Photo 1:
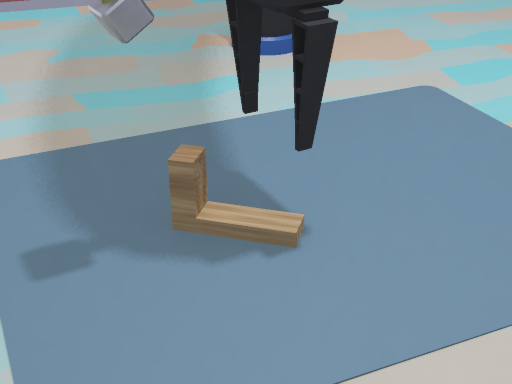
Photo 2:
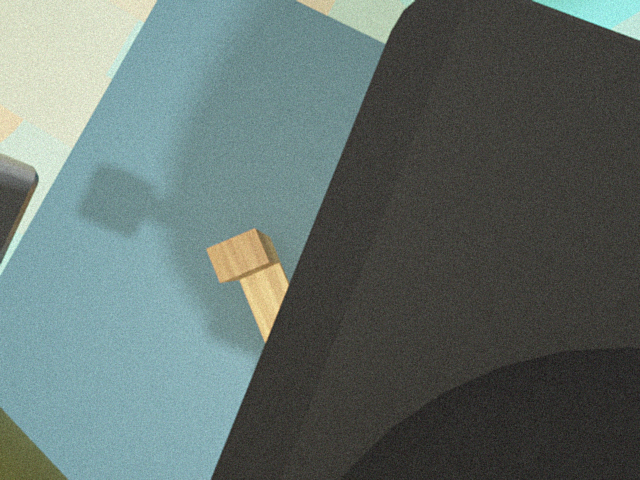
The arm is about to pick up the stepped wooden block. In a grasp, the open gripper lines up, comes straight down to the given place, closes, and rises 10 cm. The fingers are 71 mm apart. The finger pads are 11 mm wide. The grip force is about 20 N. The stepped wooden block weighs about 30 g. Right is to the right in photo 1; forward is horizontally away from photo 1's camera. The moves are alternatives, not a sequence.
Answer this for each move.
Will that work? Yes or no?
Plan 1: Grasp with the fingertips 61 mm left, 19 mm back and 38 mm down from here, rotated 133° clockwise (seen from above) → Yes
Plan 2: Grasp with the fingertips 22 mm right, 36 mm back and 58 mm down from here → No
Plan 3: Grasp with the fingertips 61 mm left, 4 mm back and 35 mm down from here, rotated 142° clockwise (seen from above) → No
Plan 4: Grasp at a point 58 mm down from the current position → No
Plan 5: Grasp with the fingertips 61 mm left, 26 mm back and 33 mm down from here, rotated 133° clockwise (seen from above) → Yes
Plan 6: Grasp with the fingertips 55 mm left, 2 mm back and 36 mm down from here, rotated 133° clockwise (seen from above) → No
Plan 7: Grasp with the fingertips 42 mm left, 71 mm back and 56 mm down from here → No
